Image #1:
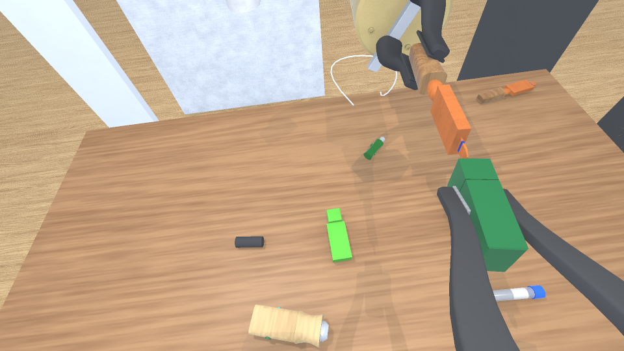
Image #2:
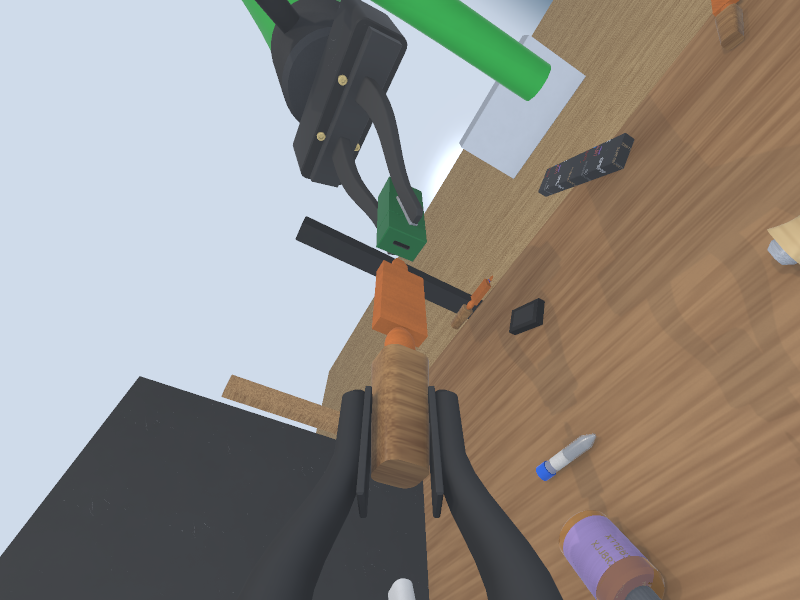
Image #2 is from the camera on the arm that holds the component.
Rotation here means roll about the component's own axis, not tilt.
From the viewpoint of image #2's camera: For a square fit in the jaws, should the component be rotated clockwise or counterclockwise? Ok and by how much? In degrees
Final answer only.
29° counterclockwise
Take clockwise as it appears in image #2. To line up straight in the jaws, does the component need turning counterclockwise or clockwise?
Counterclockwise
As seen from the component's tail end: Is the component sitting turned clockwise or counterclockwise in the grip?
Clockwise
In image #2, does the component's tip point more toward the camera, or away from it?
Away
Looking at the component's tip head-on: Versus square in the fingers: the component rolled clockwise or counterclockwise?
Counterclockwise
